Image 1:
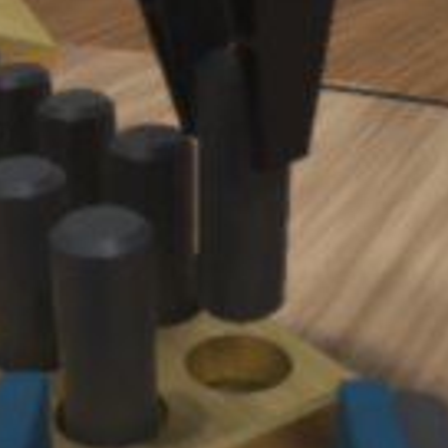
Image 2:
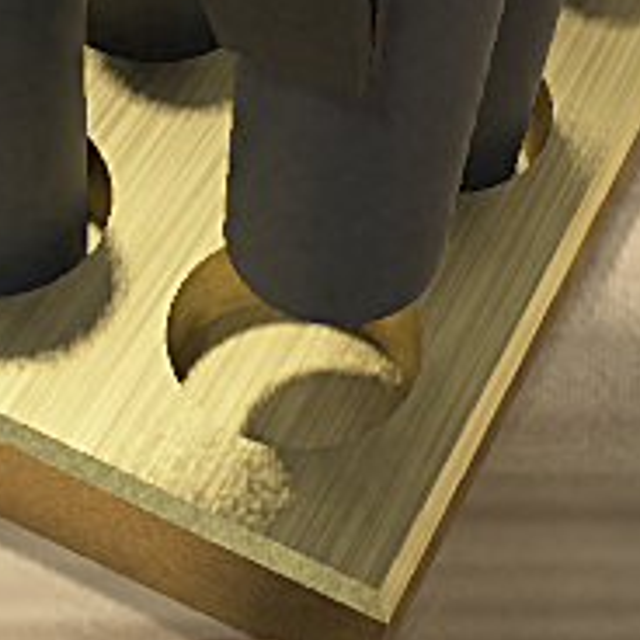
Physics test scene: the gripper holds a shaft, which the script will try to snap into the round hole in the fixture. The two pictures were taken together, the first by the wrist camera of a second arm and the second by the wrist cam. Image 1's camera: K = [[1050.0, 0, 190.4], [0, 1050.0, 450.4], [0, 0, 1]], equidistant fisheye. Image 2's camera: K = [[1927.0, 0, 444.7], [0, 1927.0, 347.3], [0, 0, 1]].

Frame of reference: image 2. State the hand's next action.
Shift the shaft 1.7 mm to the left. Then slide it straight in.
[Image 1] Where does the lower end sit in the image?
[239, 306]
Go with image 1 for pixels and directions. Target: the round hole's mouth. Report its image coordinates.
[238, 362]
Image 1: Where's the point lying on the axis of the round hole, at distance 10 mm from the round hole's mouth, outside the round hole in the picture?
[239, 318]
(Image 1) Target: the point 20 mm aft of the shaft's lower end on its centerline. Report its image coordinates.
[242, 210]
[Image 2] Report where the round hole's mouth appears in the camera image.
[295, 336]
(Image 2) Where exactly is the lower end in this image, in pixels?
[331, 247]
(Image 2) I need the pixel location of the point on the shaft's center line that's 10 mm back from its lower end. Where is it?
[344, 169]
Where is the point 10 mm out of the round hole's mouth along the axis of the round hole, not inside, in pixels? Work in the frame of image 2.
[306, 266]
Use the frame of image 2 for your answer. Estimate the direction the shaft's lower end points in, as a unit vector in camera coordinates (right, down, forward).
[-0.14, 0.53, 0.84]
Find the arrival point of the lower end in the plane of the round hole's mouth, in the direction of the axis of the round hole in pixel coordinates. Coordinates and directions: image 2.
[318, 327]
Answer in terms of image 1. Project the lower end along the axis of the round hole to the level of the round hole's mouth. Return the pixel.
[238, 356]
